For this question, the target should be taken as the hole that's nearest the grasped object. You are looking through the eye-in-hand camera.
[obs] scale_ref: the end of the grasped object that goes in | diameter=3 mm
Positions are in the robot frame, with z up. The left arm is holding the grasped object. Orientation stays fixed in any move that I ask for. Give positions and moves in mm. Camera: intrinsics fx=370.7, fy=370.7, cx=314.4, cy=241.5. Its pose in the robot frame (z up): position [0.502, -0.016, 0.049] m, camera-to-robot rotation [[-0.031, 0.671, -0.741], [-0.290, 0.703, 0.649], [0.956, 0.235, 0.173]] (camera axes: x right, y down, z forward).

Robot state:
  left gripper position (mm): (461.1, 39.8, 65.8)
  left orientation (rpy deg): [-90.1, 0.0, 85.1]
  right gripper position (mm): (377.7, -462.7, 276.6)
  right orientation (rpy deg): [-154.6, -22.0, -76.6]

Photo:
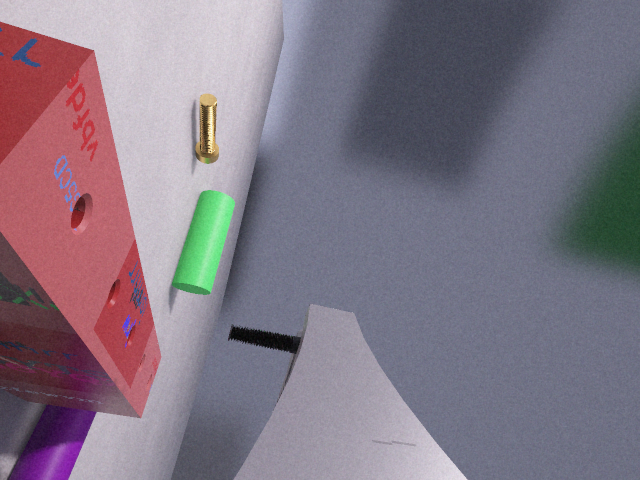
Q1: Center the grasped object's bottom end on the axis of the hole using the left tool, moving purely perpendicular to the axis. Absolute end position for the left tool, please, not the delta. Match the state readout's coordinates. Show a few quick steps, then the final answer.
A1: Now at (461.1, 39.8, 65.8)
Move by (-0.4, -3.7, 0.0)
x: 461.1 - 0.4 = 460.7
y: 39.8 - 3.7 = 36.1
z: 65.8 + 0.0 = 65.8
Final answer: (460.7, 36.1, 65.8)

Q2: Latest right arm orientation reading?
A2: [-154.6, -22.0, -76.6]

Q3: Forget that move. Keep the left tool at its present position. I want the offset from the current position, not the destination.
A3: (0.0, 0.0, 0.0)
